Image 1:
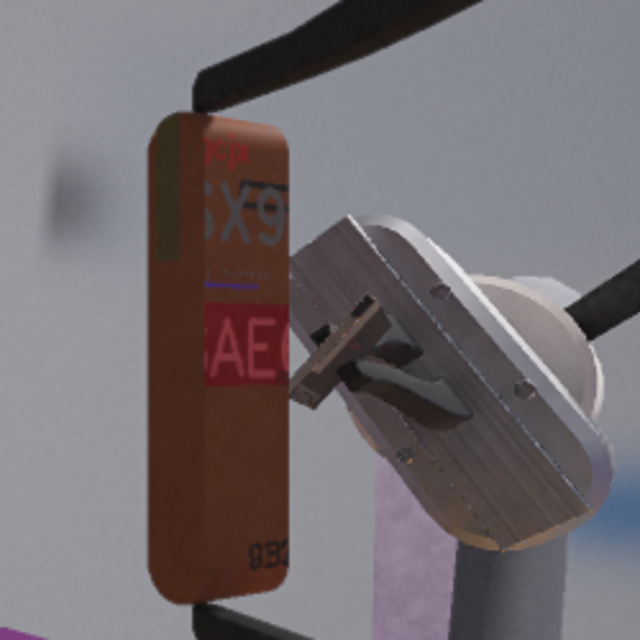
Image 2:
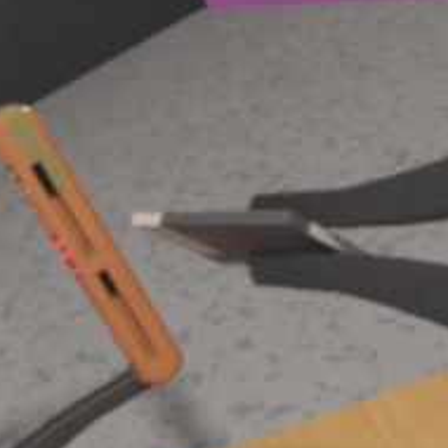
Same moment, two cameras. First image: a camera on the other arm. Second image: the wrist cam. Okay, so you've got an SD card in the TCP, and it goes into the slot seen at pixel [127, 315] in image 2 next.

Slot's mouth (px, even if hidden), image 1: [266, 465]
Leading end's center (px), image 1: [326, 346]
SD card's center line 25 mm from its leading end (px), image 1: [344, 362]
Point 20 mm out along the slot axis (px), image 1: [351, 459]
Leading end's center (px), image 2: [178, 240]
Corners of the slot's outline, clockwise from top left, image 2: [95, 273], [105, 267], [159, 355], [149, 361]
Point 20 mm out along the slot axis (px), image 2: [150, 343]
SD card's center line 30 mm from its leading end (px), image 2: [325, 242]
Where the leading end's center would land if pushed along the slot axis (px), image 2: [136, 212]
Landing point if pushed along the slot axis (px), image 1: [201, 345]

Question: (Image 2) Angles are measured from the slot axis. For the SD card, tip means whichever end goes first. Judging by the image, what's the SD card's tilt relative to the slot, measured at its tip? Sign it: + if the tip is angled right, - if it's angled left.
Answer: -29°

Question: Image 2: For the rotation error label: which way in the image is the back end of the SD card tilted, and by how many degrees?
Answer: Right, 29°

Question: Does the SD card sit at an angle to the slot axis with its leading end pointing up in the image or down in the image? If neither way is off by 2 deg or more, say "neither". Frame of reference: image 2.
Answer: Down

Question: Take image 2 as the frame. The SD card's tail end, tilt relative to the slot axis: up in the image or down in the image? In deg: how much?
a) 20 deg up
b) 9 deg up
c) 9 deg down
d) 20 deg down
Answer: b

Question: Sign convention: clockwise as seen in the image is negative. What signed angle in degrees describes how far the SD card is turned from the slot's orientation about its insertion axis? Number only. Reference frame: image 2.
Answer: 37

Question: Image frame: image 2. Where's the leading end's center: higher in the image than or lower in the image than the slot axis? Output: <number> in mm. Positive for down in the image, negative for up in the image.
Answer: -23.8

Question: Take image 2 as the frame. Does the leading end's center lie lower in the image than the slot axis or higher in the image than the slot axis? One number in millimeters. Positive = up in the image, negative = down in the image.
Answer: 23.8

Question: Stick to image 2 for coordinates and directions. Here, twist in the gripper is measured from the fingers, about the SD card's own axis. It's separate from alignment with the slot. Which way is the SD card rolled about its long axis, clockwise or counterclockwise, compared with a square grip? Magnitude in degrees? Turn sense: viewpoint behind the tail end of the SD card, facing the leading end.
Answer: Clockwise, 17 deg

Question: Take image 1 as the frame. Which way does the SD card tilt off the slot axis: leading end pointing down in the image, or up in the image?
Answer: Up

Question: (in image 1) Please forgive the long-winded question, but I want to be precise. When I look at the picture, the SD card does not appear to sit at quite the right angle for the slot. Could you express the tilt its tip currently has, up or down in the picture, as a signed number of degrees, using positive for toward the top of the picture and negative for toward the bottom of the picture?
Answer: +5°
